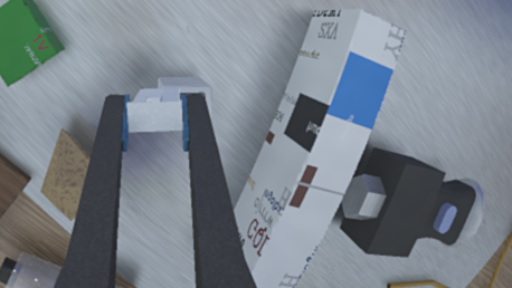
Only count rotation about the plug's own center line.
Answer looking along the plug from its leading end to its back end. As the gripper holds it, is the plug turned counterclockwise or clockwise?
clockwise
